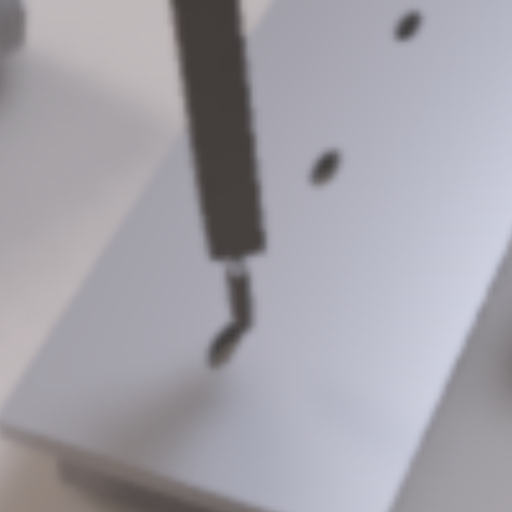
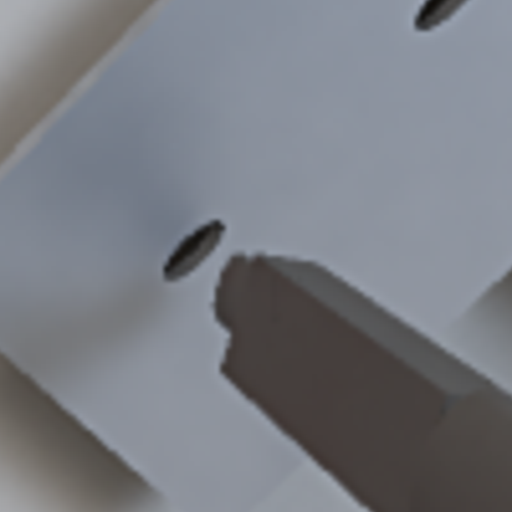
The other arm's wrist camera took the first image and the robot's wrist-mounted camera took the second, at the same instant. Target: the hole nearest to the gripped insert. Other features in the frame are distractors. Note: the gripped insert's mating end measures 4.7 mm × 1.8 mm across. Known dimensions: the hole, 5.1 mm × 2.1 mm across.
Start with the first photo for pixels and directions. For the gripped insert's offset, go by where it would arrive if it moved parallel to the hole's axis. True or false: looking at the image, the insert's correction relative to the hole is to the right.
False
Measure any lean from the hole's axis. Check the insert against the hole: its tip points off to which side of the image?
Right
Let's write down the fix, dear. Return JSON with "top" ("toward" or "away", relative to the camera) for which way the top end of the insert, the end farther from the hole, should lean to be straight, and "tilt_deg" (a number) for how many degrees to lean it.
{"top": "toward", "tilt_deg": 3}
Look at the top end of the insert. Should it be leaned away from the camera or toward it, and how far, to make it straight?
Toward the camera, 3 degrees
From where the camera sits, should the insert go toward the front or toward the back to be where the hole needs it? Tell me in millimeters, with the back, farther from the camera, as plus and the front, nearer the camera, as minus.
+1 mm
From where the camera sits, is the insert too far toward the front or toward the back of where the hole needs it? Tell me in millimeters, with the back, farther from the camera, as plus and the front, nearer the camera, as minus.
-1 mm
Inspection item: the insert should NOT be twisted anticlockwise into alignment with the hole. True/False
True
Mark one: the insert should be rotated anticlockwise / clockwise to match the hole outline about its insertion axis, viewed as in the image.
clockwise
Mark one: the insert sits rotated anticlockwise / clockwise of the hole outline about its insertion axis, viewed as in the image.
anticlockwise
